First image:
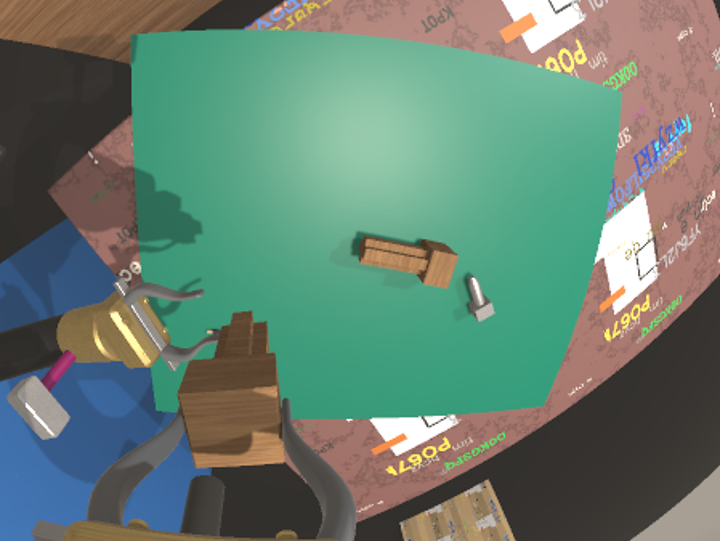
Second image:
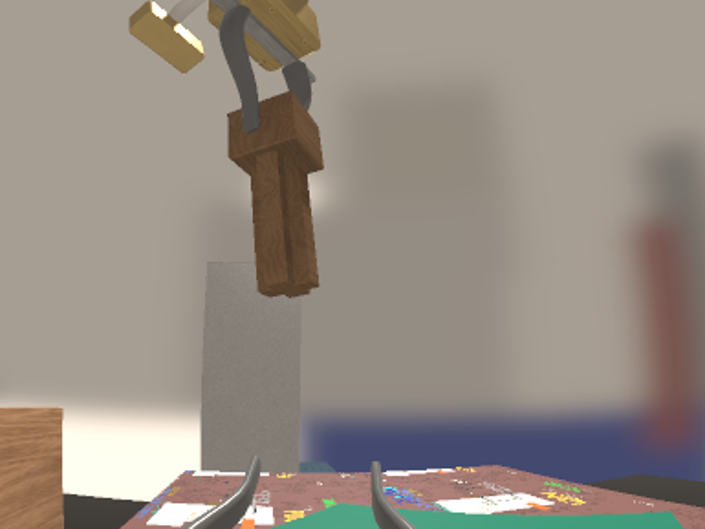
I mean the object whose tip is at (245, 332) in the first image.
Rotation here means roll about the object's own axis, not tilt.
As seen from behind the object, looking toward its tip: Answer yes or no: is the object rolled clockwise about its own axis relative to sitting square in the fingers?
no
